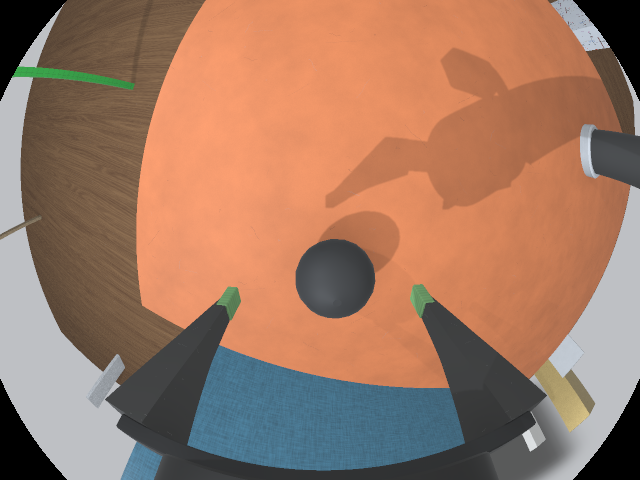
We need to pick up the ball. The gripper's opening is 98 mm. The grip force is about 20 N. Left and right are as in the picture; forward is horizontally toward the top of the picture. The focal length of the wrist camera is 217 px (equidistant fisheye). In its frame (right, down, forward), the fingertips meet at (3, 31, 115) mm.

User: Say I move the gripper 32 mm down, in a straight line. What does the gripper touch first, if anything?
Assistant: Nothing

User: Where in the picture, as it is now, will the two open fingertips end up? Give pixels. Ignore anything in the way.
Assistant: (254, 268) and (395, 266)

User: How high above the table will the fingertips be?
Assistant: 52 mm
